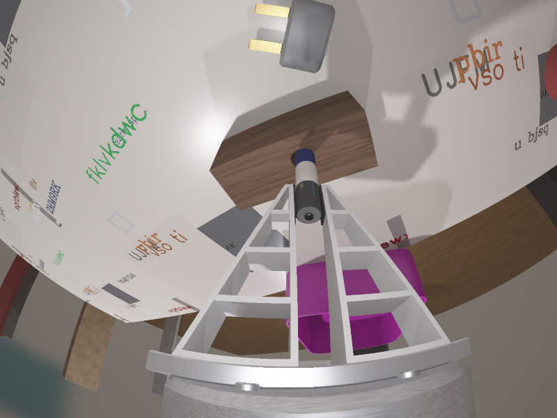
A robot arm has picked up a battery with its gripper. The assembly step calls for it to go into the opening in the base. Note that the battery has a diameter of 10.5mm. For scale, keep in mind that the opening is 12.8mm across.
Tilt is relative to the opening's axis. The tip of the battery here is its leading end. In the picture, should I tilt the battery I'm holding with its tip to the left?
Yes
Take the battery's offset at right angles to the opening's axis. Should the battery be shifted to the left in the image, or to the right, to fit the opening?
It should be shifted to the left.
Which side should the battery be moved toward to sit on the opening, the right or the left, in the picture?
left
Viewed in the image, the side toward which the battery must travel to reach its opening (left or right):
Left
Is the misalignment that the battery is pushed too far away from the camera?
No
